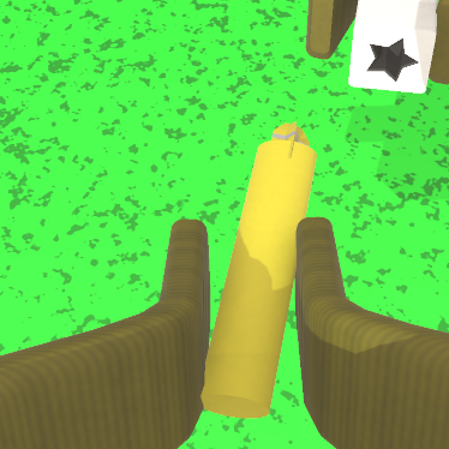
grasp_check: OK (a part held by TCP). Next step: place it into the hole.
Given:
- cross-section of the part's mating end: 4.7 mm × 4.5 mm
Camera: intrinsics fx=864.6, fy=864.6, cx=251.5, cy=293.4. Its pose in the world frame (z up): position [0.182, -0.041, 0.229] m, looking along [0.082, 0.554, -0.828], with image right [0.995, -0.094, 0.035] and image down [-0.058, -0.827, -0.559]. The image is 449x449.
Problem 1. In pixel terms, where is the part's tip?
(292, 127)
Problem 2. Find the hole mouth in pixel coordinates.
(390, 59)
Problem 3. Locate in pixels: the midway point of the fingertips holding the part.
(252, 265)
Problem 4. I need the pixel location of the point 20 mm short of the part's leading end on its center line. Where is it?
(266, 248)
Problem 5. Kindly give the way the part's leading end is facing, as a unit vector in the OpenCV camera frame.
[0.17, -0.79, 0.59]
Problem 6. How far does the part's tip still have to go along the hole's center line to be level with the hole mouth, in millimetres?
8 mm
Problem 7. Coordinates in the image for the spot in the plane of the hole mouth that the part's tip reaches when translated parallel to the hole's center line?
(301, 84)
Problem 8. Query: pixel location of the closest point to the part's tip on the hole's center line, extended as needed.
(385, 104)
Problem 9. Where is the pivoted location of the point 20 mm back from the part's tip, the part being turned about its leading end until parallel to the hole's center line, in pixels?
(267, 249)
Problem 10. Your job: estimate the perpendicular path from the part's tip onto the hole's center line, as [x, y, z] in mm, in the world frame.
[10.4, -2.5, 5.8]
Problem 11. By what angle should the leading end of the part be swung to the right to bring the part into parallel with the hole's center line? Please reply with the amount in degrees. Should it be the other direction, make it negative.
0
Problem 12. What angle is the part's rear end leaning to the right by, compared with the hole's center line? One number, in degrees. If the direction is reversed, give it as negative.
0
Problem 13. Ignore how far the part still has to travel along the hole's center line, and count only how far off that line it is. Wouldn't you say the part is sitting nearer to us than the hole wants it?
No
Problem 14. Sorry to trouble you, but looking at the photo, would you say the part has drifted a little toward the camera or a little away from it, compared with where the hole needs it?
away
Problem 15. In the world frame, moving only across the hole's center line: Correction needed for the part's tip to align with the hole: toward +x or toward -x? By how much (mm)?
10 mm +x
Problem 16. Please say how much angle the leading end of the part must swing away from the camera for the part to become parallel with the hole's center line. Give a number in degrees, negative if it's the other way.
0
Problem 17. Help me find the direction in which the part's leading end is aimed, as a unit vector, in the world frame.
[0.27, 0.96, -0.04]
